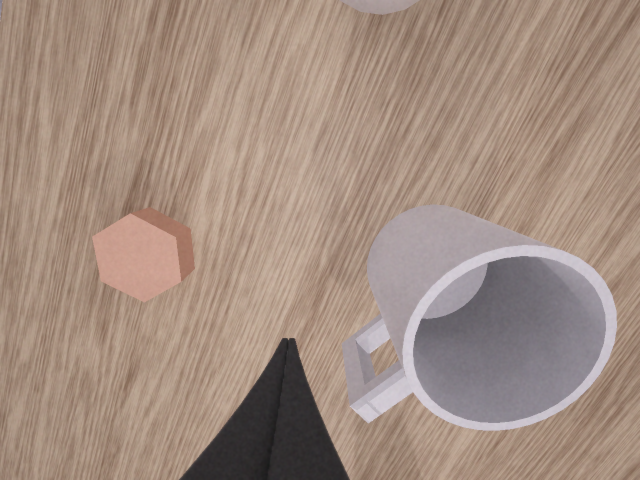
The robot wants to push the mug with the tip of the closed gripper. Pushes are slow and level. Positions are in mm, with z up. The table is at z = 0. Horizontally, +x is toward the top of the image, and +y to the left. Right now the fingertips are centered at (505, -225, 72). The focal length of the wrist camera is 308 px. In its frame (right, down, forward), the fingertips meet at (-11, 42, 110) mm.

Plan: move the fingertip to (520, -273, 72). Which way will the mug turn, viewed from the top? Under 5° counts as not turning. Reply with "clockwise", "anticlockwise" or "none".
clockwise
